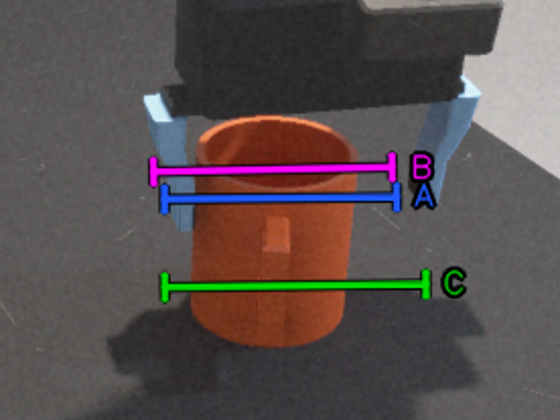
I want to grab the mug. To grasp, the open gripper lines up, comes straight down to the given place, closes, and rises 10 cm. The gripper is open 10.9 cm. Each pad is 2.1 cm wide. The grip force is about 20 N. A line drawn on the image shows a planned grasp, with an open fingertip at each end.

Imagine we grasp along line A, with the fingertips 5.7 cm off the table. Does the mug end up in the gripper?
Yes
